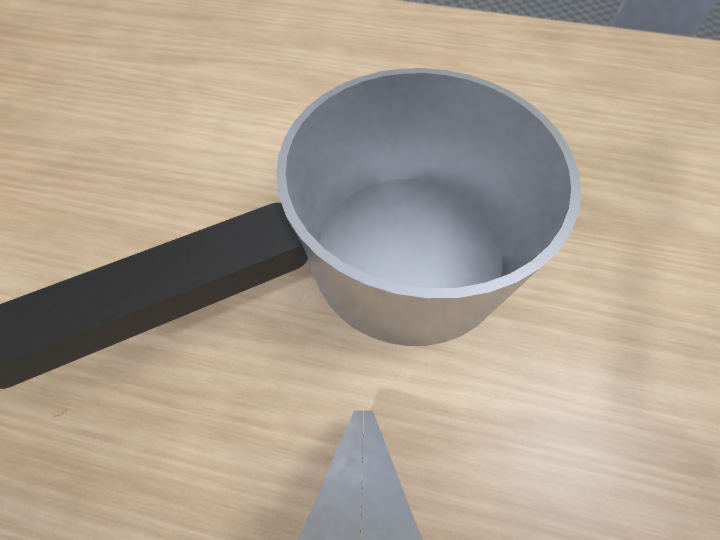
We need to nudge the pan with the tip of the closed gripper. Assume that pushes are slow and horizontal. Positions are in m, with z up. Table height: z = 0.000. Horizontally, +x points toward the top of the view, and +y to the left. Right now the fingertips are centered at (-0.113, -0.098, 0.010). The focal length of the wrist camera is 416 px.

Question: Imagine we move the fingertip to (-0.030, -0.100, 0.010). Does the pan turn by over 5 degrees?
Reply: Yes.

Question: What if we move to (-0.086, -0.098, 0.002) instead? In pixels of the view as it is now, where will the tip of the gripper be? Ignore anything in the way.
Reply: (362, 361)
